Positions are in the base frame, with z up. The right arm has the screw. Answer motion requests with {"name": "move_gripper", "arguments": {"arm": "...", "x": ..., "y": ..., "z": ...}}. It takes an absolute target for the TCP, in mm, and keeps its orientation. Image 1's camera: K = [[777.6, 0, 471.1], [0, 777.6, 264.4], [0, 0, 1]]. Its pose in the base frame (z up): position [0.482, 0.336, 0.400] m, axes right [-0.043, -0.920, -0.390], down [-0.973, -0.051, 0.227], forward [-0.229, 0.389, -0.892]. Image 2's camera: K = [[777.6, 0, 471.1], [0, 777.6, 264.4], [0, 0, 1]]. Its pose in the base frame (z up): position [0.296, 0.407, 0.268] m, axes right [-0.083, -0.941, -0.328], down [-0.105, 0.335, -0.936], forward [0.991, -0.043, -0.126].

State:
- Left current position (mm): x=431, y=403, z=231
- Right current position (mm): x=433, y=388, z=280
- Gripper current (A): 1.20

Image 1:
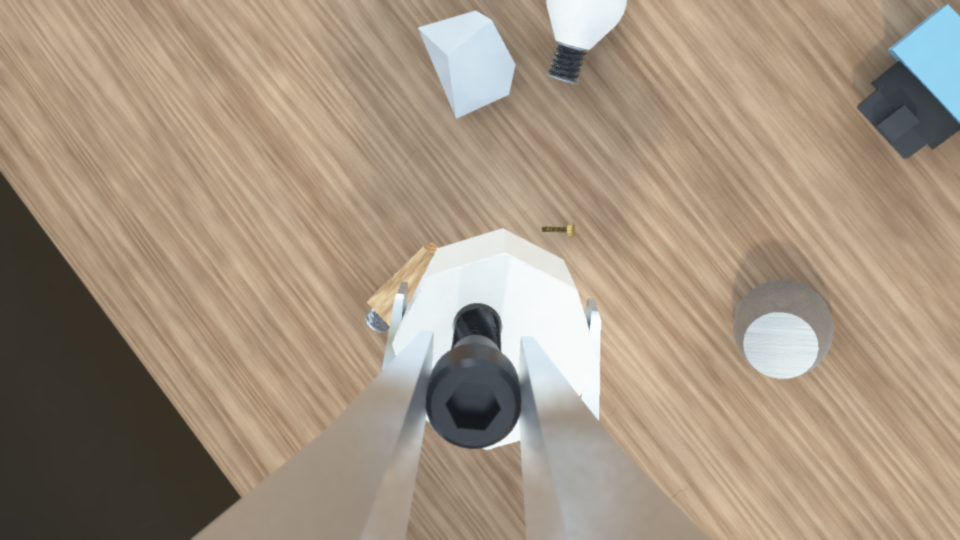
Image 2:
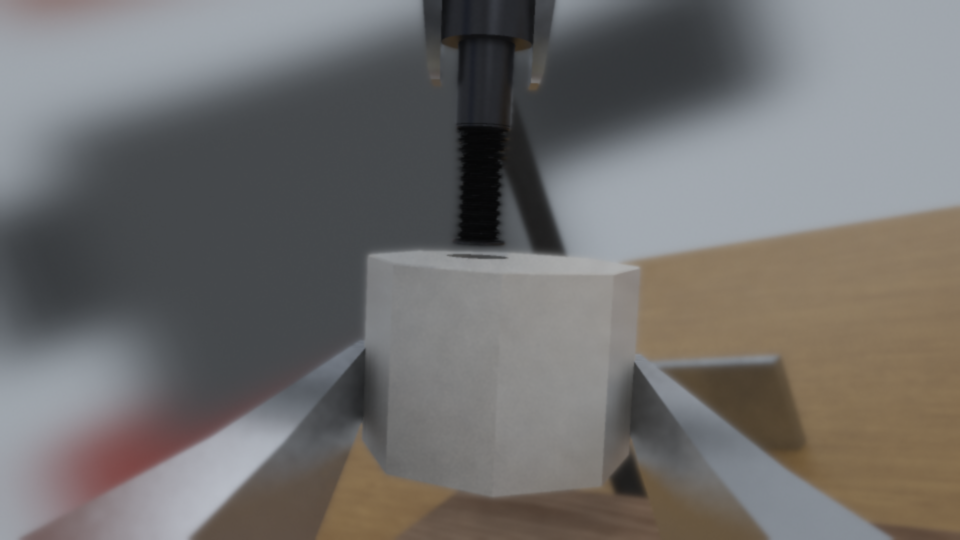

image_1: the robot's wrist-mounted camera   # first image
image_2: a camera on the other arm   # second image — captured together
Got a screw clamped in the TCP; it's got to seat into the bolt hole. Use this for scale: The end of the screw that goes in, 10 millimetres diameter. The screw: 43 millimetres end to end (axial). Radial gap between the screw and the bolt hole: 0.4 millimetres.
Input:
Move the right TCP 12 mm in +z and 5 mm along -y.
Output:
{"name": "move_gripper", "arguments": {"arm": "right", "x": 433, "y": 383, "z": 292}}
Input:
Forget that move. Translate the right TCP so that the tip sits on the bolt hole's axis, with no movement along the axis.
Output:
{"name": "move_gripper", "arguments": {"arm": "right", "x": 433, "y": 388, "z": 280}}
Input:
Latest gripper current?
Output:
1.20 A
